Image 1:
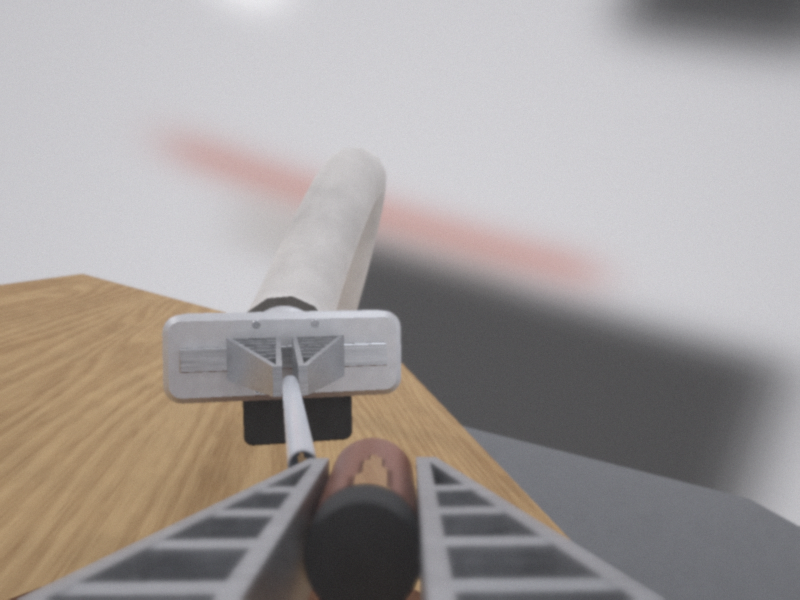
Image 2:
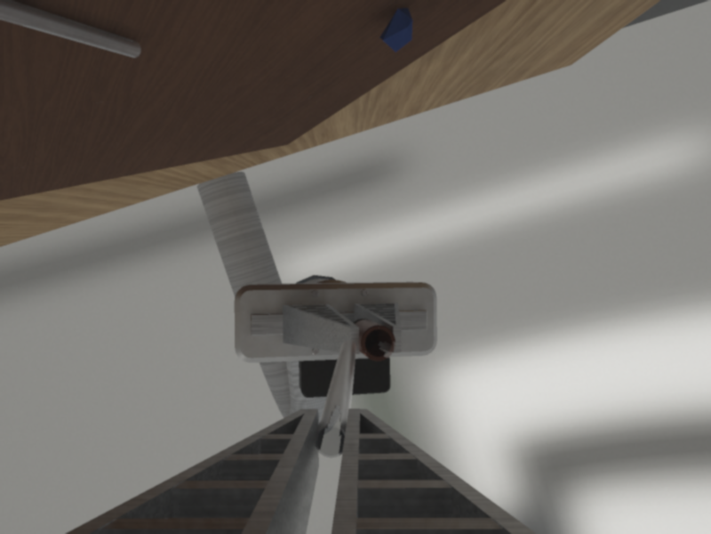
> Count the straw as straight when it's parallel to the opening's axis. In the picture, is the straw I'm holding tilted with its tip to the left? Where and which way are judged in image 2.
No

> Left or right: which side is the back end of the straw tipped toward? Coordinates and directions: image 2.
Left

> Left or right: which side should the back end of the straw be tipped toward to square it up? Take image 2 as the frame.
Right

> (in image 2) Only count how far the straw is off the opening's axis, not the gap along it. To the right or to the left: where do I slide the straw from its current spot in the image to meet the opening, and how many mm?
To the right, 16.2 mm
